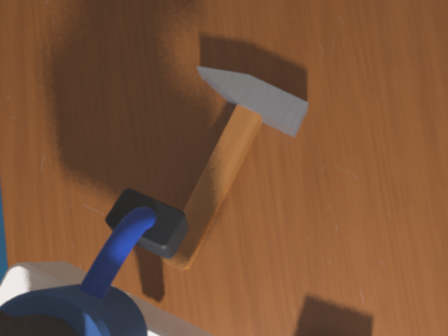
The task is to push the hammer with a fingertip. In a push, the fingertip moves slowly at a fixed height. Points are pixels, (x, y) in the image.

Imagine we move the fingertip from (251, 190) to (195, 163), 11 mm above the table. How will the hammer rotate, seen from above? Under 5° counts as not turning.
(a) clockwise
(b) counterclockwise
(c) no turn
a
